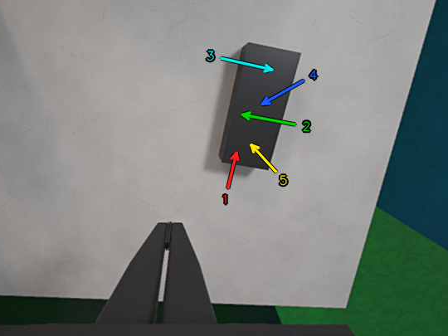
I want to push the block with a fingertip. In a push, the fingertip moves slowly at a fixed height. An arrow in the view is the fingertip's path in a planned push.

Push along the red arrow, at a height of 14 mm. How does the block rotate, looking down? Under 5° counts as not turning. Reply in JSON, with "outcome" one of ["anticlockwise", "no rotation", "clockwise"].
{"outcome": "no rotation"}
